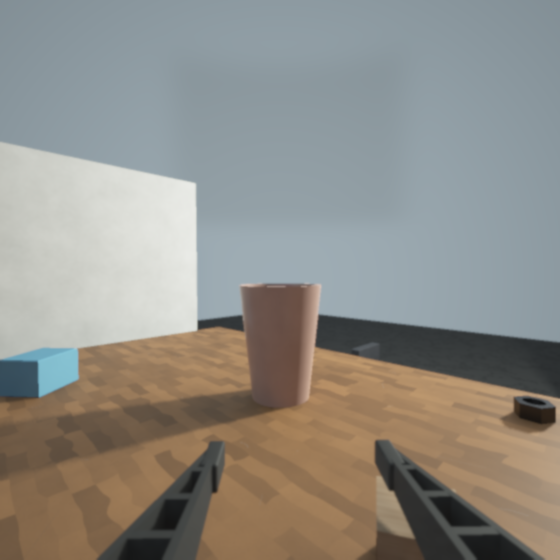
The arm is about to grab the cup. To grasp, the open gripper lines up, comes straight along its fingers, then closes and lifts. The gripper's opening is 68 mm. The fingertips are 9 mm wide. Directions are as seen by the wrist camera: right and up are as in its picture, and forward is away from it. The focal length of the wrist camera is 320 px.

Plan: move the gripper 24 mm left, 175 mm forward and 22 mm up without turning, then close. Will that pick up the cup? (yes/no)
no

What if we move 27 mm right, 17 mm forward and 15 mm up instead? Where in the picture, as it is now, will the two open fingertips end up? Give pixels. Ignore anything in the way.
(283, 406) and (417, 405)

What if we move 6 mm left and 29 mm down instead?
(210, 517) and (360, 515)

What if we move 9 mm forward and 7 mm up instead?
(228, 428) and (368, 427)

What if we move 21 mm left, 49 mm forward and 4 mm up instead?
(204, 402) and (316, 401)

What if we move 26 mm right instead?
(282, 453) and (431, 451)

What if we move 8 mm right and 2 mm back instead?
(243, 455) and (394, 453)

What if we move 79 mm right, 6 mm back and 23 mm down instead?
(403, 512) and (558, 510)

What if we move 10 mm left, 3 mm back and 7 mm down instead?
(200, 471) and (353, 470)
